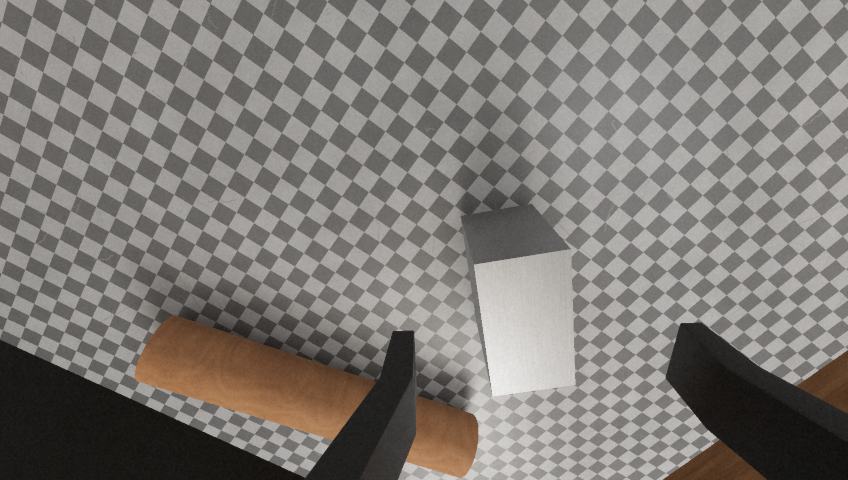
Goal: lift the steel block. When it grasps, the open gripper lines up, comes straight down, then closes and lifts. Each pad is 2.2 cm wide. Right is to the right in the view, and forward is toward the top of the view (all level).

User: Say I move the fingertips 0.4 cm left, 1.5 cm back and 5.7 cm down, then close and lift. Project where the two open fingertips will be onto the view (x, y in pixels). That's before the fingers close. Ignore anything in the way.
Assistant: (408, 302) and (581, 297)

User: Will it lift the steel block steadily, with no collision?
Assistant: Yes

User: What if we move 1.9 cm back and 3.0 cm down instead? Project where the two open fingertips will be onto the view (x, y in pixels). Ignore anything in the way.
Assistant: (417, 346) and (616, 340)

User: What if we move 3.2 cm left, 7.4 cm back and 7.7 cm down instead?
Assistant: (363, 371) and (504, 367)

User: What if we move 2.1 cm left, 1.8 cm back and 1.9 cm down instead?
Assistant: (361, 363) and (574, 357)

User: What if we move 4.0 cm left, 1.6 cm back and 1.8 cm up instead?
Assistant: (276, 445) and (555, 438)
